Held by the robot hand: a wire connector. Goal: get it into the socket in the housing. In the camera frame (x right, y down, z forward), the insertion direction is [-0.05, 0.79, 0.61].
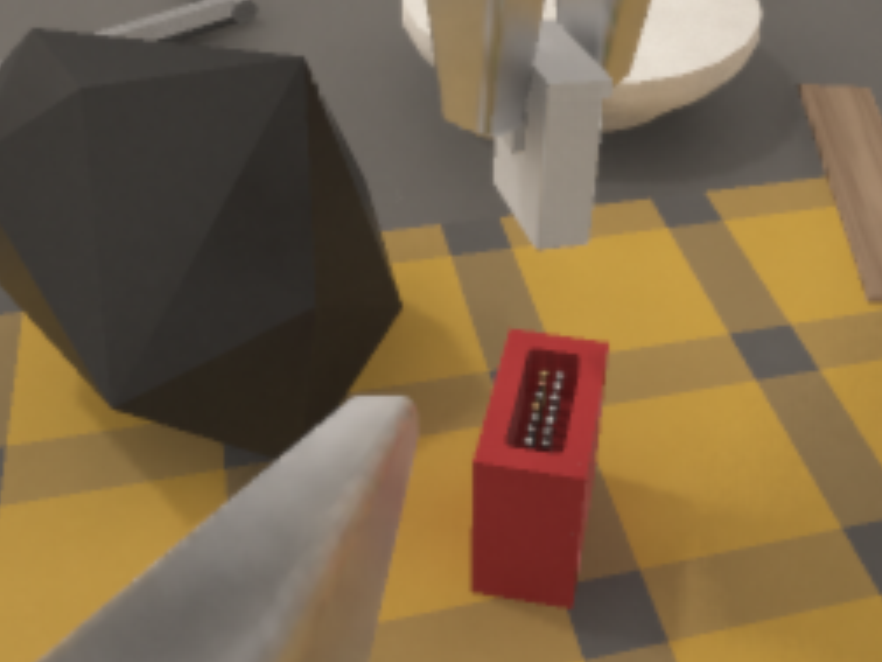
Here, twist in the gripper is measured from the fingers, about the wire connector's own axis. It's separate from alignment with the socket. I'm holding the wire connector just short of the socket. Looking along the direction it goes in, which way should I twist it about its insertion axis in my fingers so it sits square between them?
Counterclockwise

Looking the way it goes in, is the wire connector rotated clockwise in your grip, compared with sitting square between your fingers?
Yes

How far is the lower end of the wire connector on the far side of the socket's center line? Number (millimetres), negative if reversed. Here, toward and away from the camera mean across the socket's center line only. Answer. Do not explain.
5.4

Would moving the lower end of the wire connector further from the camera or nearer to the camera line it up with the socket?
Nearer

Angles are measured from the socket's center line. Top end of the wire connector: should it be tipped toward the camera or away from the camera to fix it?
toward

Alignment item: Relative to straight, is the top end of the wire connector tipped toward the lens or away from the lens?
The top end is tipped 8° away from the lens.

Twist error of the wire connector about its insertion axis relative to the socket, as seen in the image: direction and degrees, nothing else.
counterclockwise 27°

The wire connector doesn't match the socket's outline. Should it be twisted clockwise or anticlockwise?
clockwise

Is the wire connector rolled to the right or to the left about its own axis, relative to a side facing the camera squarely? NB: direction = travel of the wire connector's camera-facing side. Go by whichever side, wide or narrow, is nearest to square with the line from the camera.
Right

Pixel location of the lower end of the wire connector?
(538, 212)

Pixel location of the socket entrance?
(545, 398)

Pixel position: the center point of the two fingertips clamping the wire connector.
(540, 103)

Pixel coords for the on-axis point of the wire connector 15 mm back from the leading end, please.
(548, 93)

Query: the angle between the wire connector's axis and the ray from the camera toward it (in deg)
61

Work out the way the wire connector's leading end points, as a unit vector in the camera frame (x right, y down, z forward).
[-0.07, 0.86, 0.50]

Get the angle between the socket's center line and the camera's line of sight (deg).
45

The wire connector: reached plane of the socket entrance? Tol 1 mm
No

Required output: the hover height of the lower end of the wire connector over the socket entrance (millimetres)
25.0

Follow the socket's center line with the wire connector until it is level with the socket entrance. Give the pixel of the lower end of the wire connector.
(530, 367)

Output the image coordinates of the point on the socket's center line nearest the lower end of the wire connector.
(555, 241)

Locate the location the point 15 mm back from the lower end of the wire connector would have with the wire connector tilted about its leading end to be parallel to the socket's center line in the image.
(545, 101)
